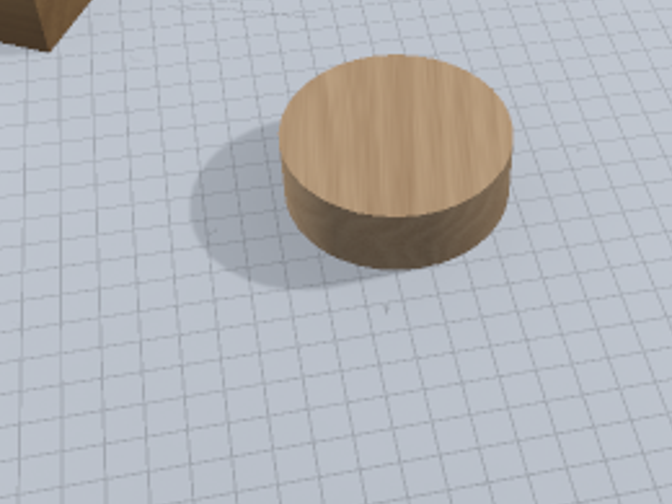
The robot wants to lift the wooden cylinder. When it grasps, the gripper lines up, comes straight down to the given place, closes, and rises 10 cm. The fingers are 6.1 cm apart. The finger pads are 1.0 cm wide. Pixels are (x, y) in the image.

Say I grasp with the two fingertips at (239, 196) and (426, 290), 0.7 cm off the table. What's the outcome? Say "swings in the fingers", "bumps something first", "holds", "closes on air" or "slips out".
slips out
